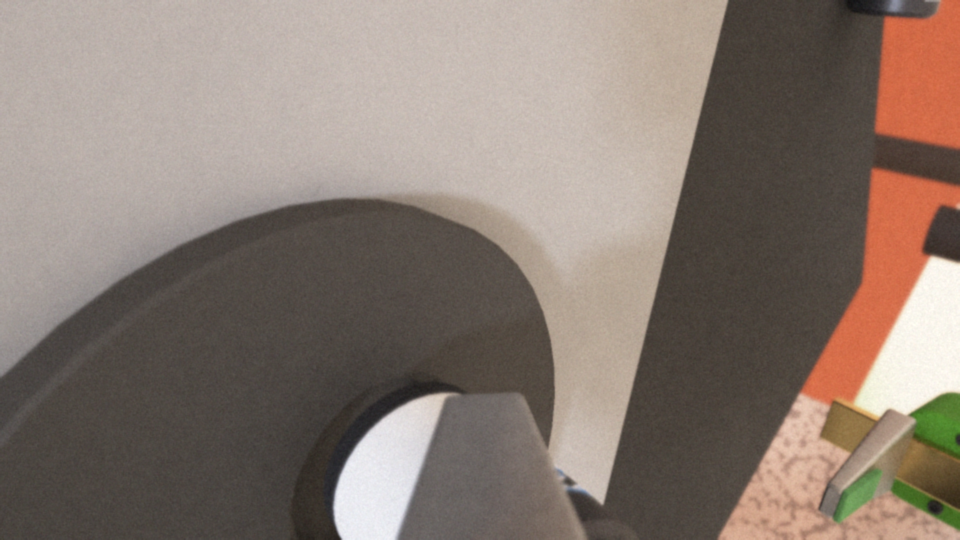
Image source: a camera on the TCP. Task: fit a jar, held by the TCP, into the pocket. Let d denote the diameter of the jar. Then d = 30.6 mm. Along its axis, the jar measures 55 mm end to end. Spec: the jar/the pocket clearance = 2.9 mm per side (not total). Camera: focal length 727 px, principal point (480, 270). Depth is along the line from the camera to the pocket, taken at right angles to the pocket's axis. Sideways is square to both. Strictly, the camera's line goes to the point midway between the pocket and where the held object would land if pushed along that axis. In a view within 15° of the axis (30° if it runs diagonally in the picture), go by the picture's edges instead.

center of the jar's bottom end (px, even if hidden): (404, 458)
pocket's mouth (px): (381, 472)
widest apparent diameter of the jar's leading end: 162 px
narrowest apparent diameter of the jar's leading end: 113 px
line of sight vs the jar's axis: 44°
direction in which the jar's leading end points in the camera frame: [-0.55, -0.32, 0.77]
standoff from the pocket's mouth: 9 mm
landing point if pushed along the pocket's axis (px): (368, 433)
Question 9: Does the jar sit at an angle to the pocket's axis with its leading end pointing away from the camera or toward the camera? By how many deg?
11° away
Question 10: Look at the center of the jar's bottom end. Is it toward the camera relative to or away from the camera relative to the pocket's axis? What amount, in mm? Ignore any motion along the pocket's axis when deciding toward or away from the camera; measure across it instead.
10 mm toward
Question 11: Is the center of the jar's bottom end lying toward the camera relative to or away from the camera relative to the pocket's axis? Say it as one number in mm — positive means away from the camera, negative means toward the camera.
-10
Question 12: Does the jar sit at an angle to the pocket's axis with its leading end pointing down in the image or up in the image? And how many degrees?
9° up
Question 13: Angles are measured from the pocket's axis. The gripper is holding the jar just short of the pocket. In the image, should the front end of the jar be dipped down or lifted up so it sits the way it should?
down
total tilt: 14°
